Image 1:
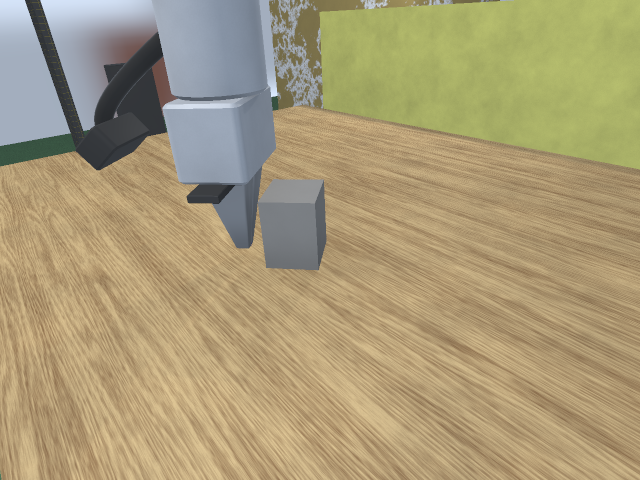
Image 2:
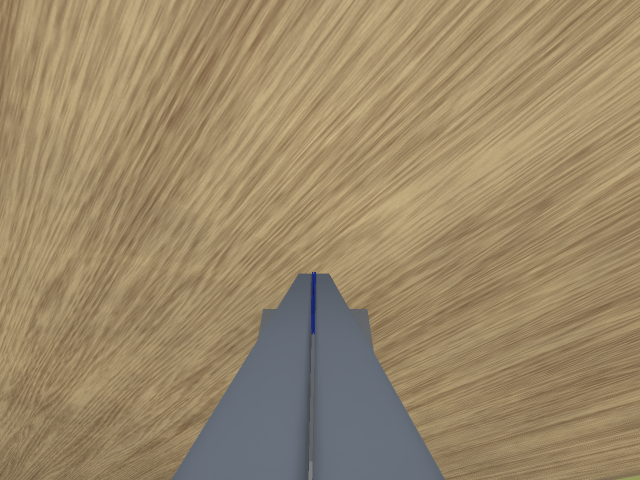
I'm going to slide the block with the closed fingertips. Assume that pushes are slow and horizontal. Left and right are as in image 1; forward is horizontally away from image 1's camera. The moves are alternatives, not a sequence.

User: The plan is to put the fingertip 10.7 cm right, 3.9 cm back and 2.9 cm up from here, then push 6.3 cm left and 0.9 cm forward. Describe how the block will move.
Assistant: It slides, and turns clockwise by about 35° (seen from above).

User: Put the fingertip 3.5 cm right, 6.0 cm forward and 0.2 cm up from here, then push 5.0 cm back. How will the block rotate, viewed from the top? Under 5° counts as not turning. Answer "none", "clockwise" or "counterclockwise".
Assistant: counterclockwise

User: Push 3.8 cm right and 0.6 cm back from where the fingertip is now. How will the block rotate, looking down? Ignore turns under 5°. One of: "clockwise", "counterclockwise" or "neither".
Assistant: neither

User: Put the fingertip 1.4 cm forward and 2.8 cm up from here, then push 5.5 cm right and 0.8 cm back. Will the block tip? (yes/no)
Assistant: no

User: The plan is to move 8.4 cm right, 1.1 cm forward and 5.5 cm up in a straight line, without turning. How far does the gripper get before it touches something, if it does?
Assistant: About 1.6 cm
